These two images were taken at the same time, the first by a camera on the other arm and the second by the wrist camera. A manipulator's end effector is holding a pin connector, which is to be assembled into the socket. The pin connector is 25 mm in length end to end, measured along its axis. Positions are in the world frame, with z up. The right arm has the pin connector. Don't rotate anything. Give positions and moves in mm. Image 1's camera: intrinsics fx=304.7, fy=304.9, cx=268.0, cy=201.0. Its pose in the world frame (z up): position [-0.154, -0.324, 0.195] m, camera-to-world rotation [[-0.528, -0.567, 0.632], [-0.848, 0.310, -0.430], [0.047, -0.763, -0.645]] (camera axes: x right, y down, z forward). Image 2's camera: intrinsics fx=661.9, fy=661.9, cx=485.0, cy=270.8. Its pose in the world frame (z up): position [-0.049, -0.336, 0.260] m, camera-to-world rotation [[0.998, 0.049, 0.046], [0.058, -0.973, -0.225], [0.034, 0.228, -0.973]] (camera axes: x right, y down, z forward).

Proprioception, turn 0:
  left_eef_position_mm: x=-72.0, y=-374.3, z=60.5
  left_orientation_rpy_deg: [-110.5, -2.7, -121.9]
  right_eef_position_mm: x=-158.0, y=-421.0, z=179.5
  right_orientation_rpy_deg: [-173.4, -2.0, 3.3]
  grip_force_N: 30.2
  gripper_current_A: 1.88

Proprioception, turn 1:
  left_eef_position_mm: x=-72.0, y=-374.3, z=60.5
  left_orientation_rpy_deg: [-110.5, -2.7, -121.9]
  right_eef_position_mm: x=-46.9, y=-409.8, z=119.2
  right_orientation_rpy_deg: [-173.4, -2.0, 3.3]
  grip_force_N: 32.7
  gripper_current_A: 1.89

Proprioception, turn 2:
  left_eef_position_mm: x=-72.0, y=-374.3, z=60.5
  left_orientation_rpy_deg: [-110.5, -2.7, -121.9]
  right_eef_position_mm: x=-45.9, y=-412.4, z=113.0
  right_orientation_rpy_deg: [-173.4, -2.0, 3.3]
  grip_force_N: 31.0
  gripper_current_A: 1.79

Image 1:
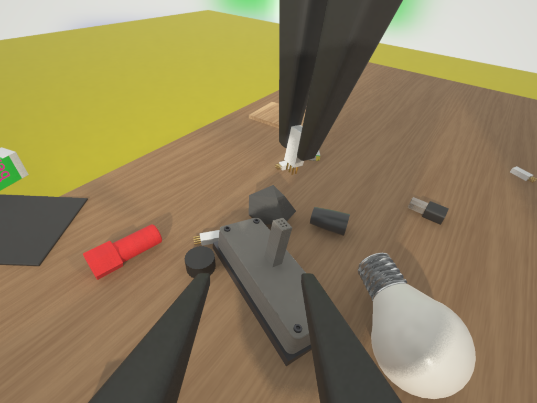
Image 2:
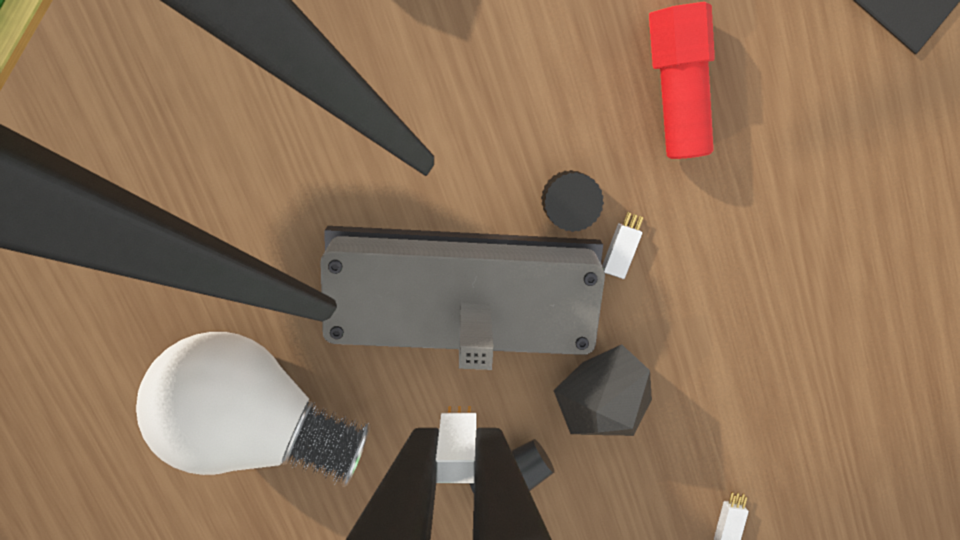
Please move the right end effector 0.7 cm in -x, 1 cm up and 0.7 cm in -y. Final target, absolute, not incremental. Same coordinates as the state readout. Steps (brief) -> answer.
Now at x=-45.9, y=-412.4, z=113.0
Move by x=-7.0, y=-7.0, z=10.0
x: -45.9 - 7.0 = -52.9
y: -412.4 - 7.0 = -419.4
z: 113.0 + 10.0 = 123.0
Answer: x=-52.9, y=-419.4, z=123.0
